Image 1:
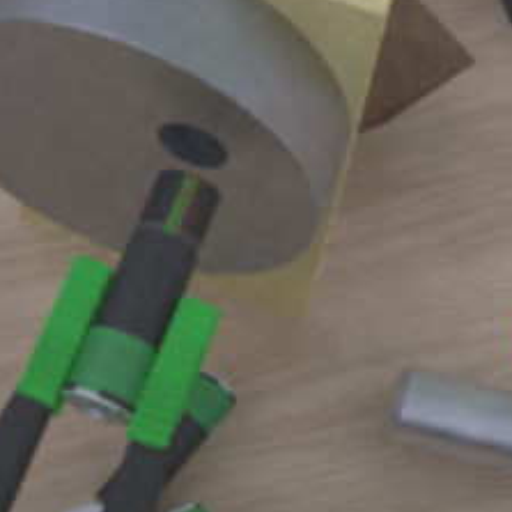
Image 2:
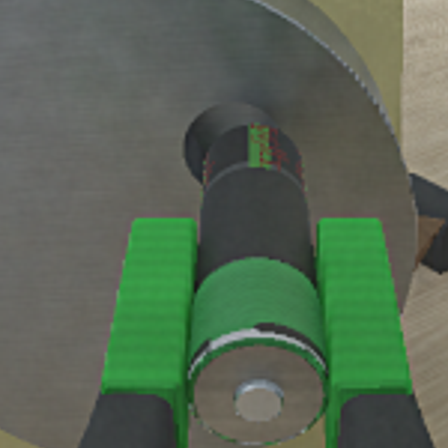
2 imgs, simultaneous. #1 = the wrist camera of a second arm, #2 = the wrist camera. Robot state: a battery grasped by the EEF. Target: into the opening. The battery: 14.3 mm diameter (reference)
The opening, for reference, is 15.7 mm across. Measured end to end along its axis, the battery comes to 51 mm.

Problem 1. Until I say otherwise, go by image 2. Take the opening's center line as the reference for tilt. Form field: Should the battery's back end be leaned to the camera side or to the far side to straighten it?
The back end should be leaned 3° to the camera side.
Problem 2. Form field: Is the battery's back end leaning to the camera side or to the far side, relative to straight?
The back end leans 3° to the far side.
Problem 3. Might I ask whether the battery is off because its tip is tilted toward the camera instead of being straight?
Yes
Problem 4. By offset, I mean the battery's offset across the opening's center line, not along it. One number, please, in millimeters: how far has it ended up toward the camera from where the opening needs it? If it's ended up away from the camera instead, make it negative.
+1.4 mm
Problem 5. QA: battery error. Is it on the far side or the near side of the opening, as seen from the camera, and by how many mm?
Near side, 1.4 mm
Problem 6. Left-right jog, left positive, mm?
3.1 mm
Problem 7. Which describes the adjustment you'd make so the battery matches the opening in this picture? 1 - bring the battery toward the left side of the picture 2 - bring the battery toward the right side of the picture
1
